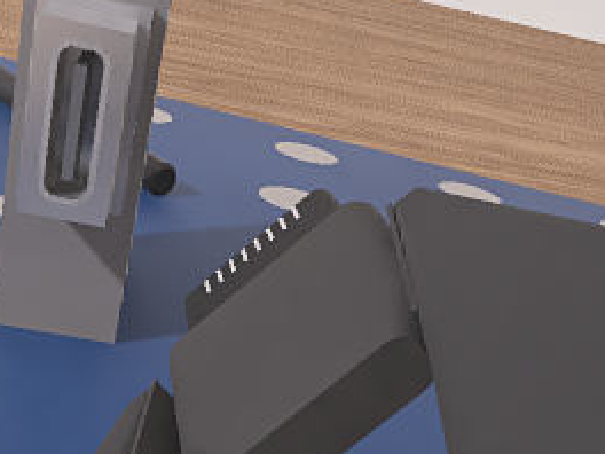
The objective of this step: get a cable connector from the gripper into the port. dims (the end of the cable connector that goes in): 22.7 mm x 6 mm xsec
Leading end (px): (264, 260)
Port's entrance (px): (73, 125)
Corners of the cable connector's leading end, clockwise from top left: (177, 302), (321, 182), (351, 218), (210, 334)
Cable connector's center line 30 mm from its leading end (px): (311, 378)
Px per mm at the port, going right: 6.6
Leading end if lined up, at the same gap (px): (31, 214)
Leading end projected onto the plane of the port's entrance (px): (250, 164)
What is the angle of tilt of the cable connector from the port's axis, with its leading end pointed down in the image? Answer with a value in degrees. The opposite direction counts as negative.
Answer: -1.1
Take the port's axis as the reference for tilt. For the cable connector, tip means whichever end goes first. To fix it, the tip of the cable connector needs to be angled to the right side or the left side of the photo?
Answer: It needs to be angled to the right side.
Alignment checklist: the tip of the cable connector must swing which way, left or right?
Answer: right
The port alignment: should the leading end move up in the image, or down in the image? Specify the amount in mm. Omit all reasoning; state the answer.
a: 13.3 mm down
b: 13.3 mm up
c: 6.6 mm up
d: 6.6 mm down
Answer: c
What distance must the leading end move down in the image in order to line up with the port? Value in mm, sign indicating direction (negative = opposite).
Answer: -6.6
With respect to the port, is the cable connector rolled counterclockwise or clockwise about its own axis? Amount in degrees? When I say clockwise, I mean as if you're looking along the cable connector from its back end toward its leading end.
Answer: Clockwise, 38.2°
